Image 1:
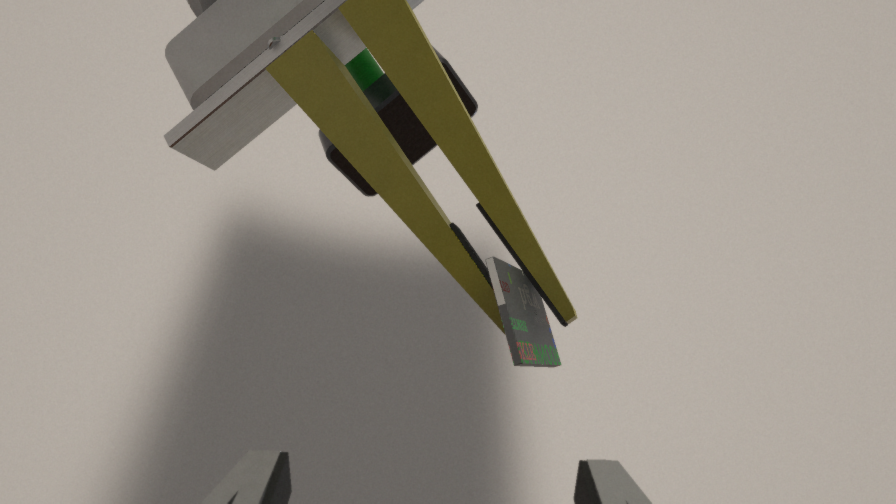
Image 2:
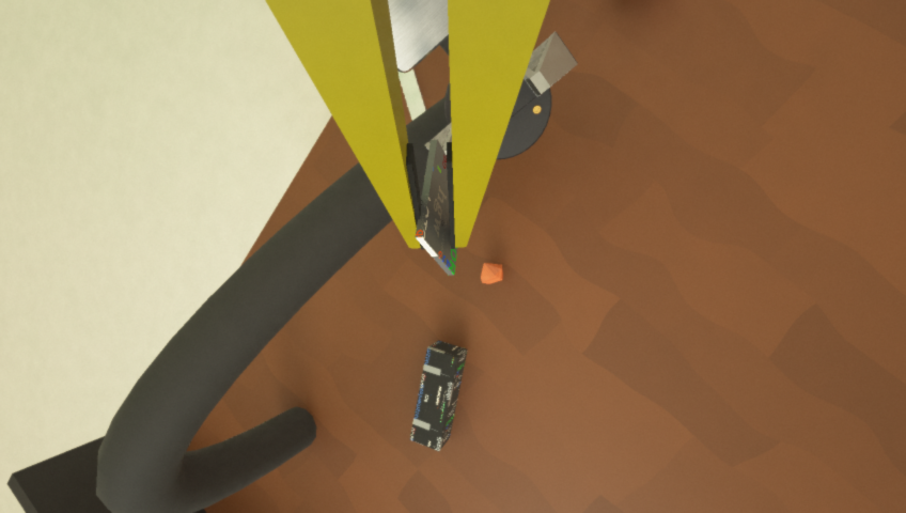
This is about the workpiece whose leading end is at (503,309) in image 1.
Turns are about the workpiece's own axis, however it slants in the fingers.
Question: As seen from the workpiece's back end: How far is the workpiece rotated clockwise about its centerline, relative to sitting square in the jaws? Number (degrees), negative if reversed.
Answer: -19
